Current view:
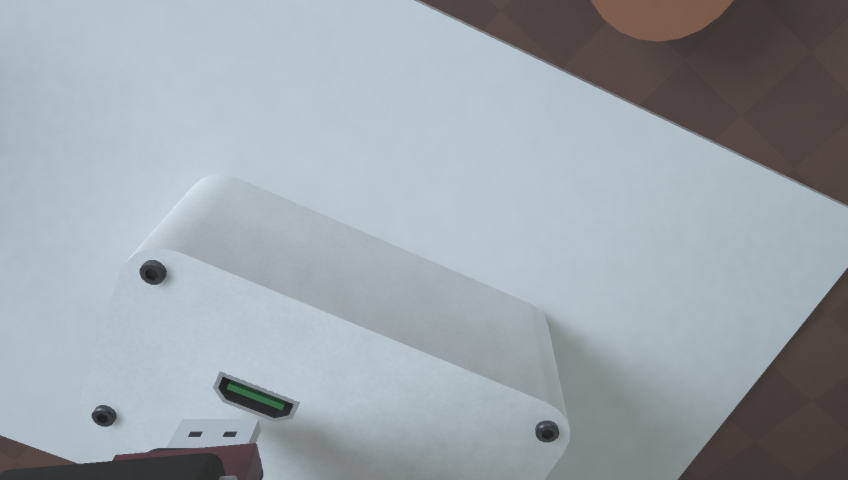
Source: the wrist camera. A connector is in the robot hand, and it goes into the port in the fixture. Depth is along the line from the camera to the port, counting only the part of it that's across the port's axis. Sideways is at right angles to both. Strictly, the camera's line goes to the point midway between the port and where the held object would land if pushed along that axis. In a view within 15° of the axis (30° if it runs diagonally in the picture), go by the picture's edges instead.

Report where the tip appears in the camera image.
(222, 428)

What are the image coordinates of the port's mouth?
(254, 399)

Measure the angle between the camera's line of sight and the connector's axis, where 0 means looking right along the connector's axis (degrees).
44°

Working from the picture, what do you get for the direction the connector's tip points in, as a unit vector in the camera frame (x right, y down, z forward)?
[0.08, -0.42, 0.90]

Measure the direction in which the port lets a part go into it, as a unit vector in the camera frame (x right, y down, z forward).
[0.05, -0.42, 0.91]

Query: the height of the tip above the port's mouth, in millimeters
8.6 mm

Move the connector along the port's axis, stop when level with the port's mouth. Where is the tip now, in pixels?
(235, 398)

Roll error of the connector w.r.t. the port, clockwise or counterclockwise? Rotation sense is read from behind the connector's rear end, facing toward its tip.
counterclockwise
